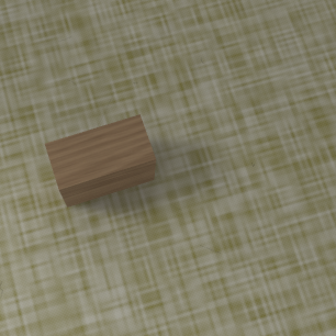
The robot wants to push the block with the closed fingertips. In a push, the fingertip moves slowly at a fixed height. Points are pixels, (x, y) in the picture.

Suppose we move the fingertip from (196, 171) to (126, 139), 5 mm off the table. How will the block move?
It slides, and turns counterclockwise by about 30° (seen from above).
